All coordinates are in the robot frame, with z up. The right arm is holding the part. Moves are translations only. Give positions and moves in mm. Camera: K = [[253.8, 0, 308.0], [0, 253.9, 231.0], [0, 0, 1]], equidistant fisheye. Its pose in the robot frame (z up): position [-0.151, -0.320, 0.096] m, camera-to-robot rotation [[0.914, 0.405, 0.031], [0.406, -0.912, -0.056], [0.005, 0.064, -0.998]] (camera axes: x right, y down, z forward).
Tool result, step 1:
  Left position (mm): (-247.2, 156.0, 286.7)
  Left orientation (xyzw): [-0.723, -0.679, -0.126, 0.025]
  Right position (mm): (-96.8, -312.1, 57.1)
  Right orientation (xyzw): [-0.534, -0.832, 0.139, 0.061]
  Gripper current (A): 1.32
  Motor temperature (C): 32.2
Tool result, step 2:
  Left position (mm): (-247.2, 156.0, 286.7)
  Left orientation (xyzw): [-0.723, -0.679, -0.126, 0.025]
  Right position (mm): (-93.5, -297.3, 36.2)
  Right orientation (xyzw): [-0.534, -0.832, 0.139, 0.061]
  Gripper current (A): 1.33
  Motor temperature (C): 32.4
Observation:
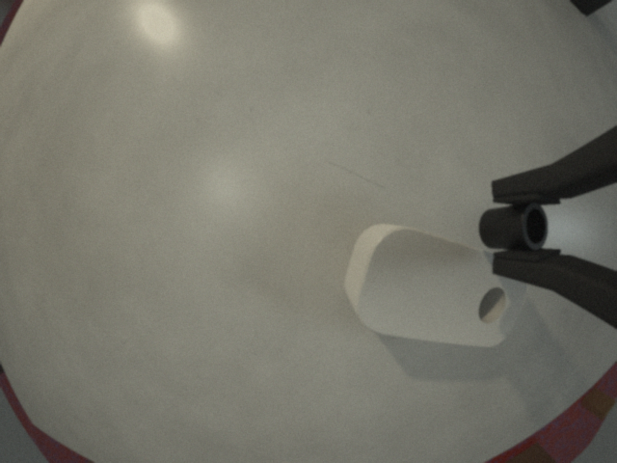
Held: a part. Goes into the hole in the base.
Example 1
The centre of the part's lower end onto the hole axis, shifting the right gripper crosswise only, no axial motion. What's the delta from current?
(17.7, -23.7, 0.0)
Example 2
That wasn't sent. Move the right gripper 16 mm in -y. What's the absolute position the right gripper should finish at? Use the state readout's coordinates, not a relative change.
(-93.5, -313.3, 36.2)
